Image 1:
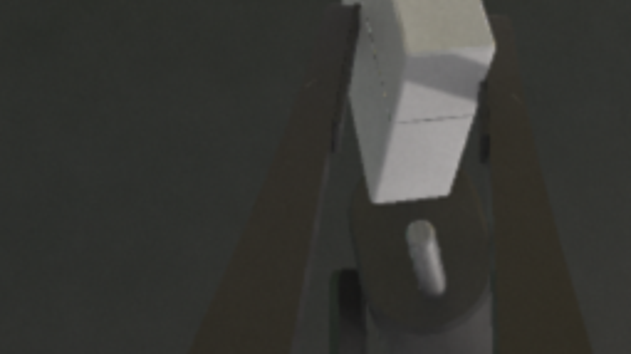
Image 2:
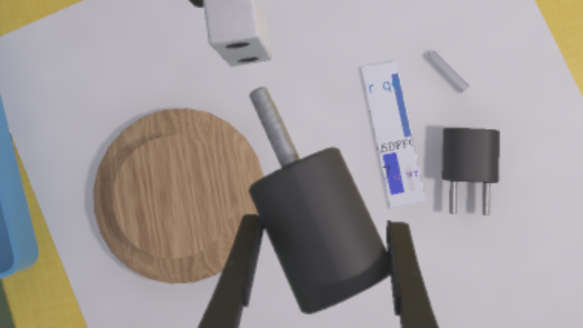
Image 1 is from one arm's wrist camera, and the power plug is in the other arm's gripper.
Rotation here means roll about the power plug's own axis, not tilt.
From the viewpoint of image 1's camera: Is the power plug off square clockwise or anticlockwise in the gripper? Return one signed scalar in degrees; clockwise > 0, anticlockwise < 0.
+1
